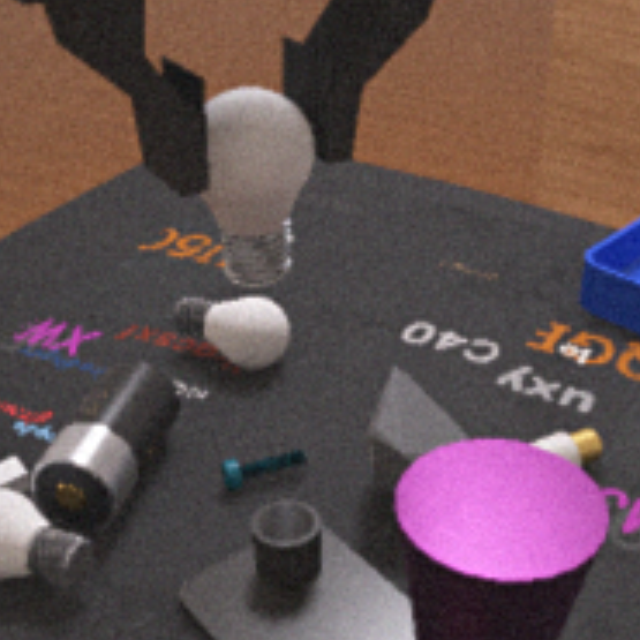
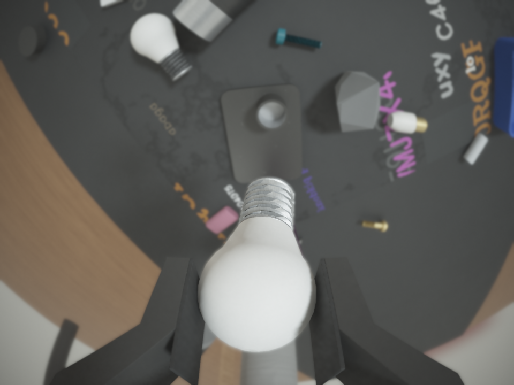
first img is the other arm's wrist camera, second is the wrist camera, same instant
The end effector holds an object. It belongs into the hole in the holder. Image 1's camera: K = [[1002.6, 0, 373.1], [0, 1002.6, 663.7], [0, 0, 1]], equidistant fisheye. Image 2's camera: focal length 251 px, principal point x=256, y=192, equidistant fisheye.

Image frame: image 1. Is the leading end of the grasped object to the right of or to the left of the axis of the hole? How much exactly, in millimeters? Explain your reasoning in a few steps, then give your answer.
Leading end at x=257, y=268, hole at x=286, y=522
Gap along the axis ≈ 89.0 mm
Pushed straight in, it lands at x=275, y=526
Its miss has a component of 11.0 px to the left
Scale that way ≈ 3.23 px/mm
Offset = 11.0 / 3.23 = 3.4 mm
Answer: left, 3.4 mm
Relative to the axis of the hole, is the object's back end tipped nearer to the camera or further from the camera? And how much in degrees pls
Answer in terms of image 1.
nearer, 12°
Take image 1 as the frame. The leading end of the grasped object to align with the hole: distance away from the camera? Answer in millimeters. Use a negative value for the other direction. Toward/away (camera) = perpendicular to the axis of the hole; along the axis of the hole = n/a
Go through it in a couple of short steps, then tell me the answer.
Image 1: leading end at x=257, y=268, hole at x=286, y=522
Image 2: leading end at x=269, y=194, hole at x=272, y=115
Let g be the gap along the axis, d the offset away from image 1's camera, and s the offset to the right in image 1
s ≈ -3.4 mm
In image 1 it looks 65.4 mm out along the axis: 0.75 g + 0.66 d = 65.4
In image 2 it looks 26.3 mm out along the axis: 0.3 g - 0.79 d + 0.53 s = 26.3
Solving: g = 88.8 mm, d = -1.8 mm
Answer: 1.8
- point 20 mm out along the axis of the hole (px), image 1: x=282, y=472
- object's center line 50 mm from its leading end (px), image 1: x=244, y=100
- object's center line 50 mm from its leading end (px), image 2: x=249, y=347
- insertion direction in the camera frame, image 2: [0.02, -0.57, 0.82]
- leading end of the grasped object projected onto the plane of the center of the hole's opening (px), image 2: x=266, y=115
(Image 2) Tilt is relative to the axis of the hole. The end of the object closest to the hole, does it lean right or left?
It leans right.
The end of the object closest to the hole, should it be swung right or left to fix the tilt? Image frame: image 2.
It should be swung left.
